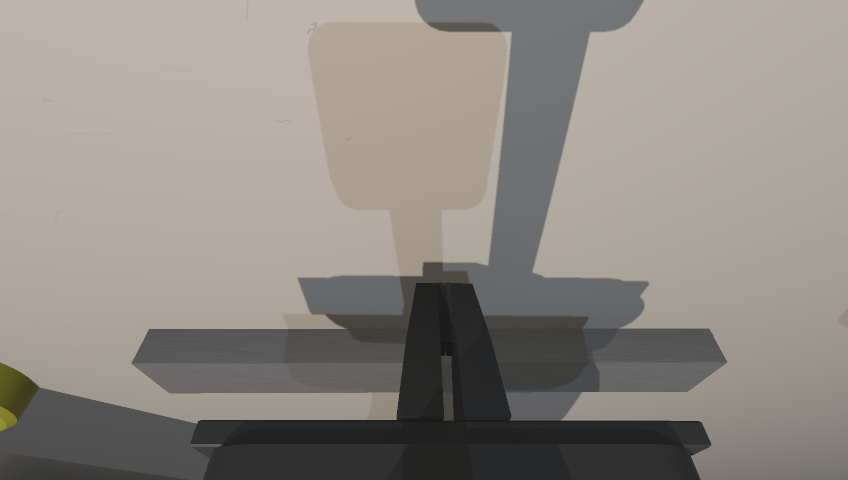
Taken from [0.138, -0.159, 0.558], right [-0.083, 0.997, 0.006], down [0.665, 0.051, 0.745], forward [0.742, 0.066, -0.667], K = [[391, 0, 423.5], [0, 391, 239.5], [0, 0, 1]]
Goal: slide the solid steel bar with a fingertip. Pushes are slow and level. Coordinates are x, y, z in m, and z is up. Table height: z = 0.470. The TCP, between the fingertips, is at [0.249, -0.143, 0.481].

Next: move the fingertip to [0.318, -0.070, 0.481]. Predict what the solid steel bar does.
It slides, and turns clockwise by about 15° (seen from above).
